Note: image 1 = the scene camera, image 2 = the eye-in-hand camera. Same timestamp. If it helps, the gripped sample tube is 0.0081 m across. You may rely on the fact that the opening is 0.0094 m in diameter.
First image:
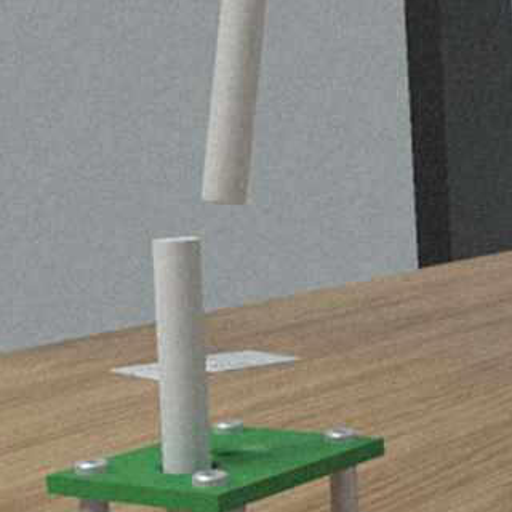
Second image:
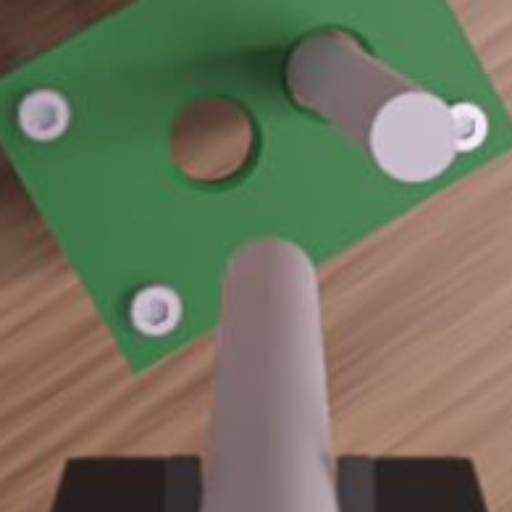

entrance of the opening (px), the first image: (239, 450)
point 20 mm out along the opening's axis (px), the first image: (233, 336)
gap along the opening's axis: 43.3 mm
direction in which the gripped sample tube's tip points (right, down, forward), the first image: [-0.10, 0.99, -0.09]
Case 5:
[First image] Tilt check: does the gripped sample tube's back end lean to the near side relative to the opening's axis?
no
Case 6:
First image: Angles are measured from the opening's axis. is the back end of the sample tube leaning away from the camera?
yes
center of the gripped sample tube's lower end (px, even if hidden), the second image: (269, 280)
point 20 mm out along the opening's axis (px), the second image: (240, 180)
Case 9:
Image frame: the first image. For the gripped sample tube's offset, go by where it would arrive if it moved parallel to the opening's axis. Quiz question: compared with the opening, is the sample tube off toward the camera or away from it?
Away from it
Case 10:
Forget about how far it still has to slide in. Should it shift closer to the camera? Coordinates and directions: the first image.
Yes
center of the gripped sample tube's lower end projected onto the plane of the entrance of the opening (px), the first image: (235, 446)
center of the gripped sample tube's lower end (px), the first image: (223, 203)
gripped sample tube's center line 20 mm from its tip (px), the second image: (269, 350)
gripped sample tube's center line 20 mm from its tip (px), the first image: (234, 92)
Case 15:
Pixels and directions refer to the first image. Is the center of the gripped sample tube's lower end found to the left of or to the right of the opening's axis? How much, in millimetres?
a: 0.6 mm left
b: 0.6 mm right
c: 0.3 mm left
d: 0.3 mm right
a
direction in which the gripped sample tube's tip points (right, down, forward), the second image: [0.00, -0.04, 1.00]
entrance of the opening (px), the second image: (212, 142)
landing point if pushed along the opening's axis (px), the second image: (202, 178)
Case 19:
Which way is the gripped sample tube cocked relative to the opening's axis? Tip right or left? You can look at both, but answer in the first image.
left
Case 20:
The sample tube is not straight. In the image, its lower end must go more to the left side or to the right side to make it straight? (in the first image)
right
